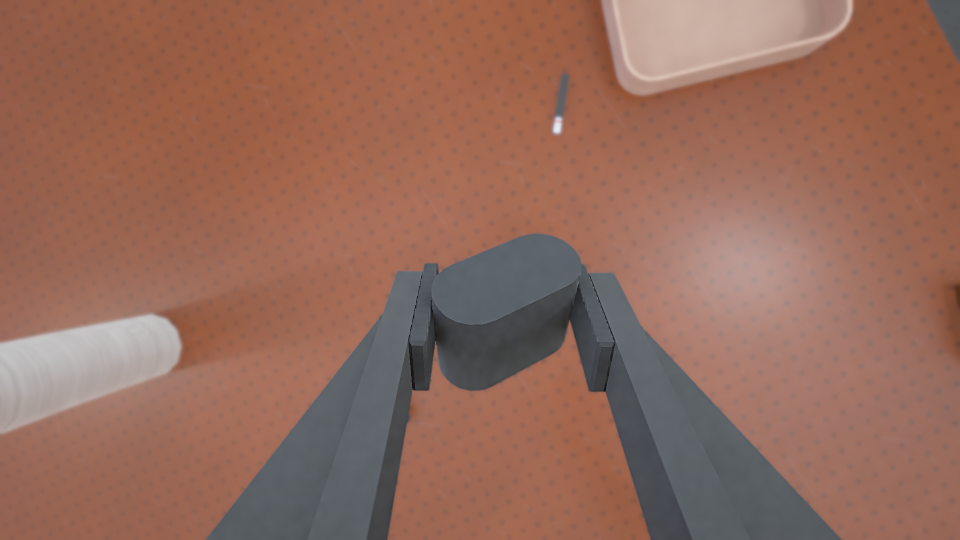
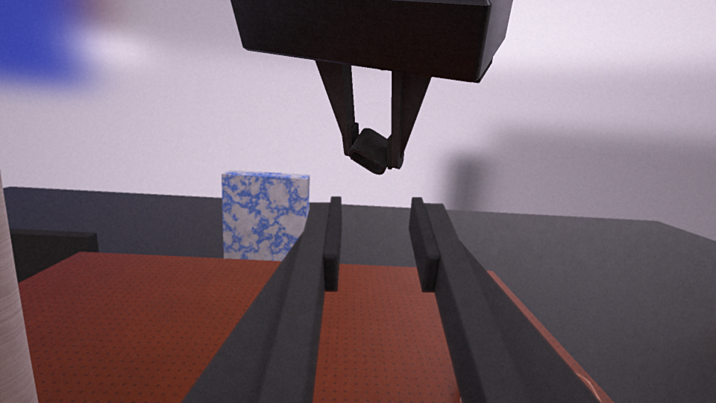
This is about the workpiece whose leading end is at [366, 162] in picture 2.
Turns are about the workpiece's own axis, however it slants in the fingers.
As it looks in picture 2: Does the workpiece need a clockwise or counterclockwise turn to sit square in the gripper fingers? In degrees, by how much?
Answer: Counterclockwise, 31°
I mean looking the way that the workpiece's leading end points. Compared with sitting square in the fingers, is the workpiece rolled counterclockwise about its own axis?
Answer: Yes
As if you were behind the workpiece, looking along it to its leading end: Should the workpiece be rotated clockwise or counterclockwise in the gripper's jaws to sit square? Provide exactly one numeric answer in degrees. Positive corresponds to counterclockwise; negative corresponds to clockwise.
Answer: -31
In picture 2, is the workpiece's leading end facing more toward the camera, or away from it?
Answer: Toward
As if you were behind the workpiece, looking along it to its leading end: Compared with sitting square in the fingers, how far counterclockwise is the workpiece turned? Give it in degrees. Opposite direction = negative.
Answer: +31
